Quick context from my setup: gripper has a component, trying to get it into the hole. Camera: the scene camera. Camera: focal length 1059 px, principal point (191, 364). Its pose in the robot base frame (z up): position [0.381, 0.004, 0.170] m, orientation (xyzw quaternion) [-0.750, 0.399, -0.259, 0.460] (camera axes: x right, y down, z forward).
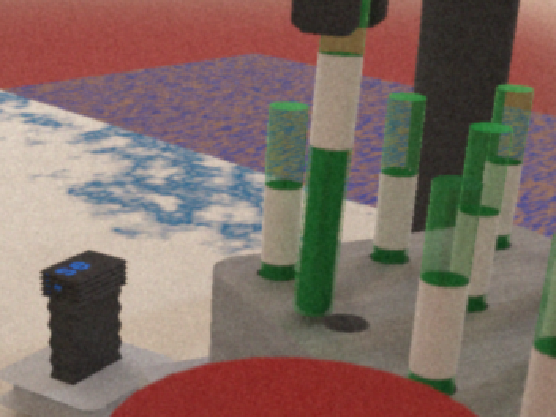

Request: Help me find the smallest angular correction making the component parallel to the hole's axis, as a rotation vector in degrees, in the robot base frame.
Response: [0, -4, 0]
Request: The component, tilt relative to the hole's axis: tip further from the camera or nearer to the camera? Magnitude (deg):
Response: Nearer, 4 degrees
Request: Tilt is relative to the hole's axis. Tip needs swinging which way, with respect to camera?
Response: Away from the camera.
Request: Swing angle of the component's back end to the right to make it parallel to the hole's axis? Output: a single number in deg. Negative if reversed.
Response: -2
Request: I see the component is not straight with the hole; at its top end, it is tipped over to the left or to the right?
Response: It is tipped to the right.
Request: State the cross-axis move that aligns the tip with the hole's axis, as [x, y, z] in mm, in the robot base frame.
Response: [0.2, -8.4, 0.0]
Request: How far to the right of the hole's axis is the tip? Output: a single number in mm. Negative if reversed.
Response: -7.7
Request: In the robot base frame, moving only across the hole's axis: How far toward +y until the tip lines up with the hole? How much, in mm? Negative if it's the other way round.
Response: -8.4
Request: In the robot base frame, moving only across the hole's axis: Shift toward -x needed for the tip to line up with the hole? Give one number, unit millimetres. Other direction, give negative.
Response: -0.2
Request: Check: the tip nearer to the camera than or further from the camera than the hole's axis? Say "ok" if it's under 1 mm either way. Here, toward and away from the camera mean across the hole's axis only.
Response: Further
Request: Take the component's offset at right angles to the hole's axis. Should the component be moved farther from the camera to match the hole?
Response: No
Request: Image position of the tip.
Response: (312, 311)
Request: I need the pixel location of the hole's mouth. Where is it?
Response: (345, 323)
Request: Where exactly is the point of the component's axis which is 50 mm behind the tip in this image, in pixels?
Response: (337, 88)
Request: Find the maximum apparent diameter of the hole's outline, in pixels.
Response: 48 px
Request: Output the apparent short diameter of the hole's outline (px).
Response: 19 px
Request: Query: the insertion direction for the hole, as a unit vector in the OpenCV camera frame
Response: [-0.02, 0.90, 0.44]
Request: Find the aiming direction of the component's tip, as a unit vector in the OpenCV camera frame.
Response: [-0.06, 0.92, 0.39]
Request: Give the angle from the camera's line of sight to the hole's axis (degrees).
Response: 66 degrees
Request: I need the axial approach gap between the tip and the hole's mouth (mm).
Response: 0.9 mm
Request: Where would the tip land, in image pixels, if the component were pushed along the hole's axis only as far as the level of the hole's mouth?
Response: (312, 314)
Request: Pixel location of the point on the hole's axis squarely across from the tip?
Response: (346, 319)
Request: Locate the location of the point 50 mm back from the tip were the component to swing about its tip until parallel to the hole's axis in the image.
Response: (329, 90)
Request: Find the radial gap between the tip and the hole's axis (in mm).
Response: 8.4 mm
